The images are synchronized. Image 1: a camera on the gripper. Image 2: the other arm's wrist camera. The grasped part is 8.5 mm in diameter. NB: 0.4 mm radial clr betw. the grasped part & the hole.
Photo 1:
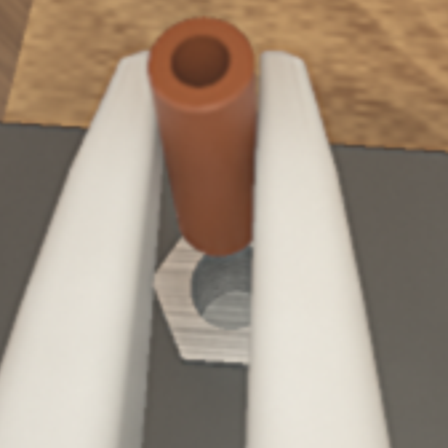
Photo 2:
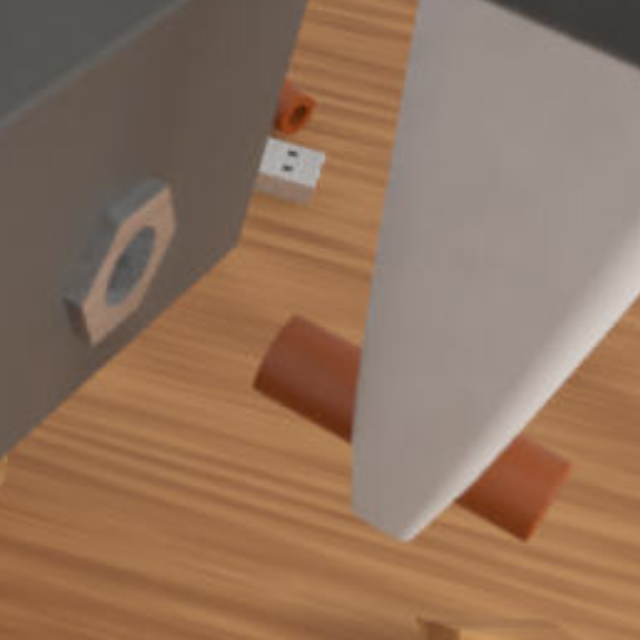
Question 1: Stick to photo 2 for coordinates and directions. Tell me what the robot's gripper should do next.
Swing the grasped part's tail end 3 degrees to the near side, pivoting on its tip. Shift the grasped part 1 mm toward the top of the picture and 2 mm to the near side. Then guide it straight in.
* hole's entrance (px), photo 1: [232, 285]
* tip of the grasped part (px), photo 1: [220, 213]
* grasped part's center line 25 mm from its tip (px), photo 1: [203, 83]
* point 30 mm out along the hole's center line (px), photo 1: [222, 176]
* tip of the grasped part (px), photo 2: [276, 351]
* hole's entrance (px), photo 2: [130, 266]
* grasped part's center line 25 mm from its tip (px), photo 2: [515, 484]
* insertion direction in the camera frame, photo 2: [-0.78, -0.46, 0.42]
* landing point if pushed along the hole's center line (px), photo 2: [131, 276]
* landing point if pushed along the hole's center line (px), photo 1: [226, 268]

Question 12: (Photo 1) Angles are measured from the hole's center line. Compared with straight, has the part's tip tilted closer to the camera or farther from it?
Closer to the camera.

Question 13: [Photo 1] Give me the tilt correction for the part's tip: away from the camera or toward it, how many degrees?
Away from the camera, 3°
